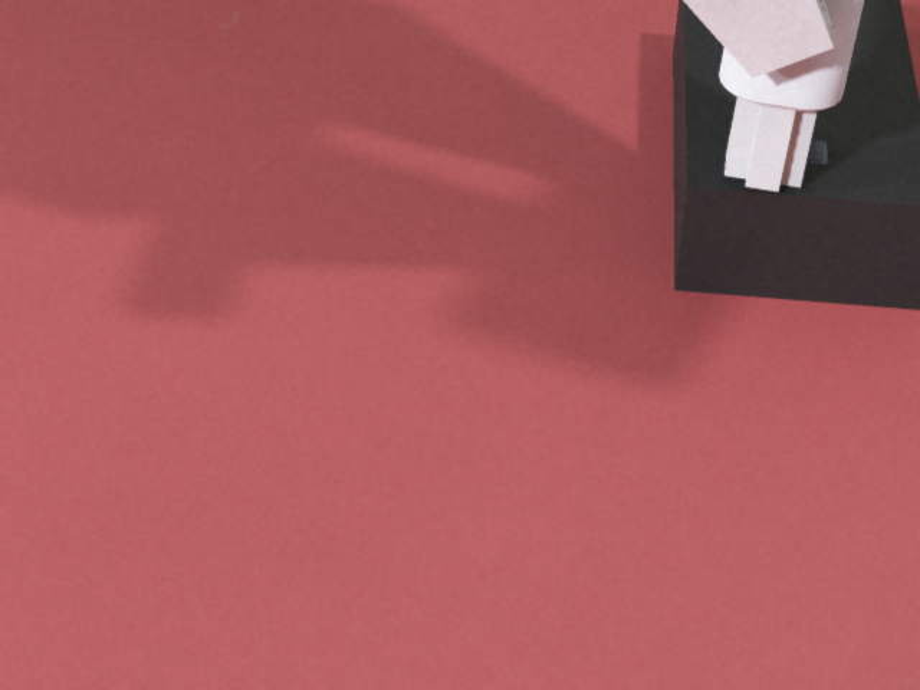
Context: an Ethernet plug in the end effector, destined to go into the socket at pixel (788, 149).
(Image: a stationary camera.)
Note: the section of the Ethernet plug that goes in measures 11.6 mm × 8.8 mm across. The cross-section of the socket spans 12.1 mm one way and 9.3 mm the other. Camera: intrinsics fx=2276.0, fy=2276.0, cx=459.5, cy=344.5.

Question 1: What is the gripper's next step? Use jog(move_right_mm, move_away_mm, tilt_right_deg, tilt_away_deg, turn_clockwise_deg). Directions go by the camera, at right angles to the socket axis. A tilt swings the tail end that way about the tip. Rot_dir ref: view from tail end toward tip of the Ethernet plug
jog(3.4, 8.7, -3, 1, -4)
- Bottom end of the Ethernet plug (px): (762,171)
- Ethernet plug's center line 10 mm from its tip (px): (774,115)
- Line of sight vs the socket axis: 60.9°
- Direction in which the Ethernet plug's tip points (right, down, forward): [-0.10, 0.80, 0.59]

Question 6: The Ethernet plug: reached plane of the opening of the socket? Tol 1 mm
Yes
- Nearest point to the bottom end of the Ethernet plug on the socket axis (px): (788,146)
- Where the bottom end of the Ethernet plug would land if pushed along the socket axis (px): (762,174)
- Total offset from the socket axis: 9 mm
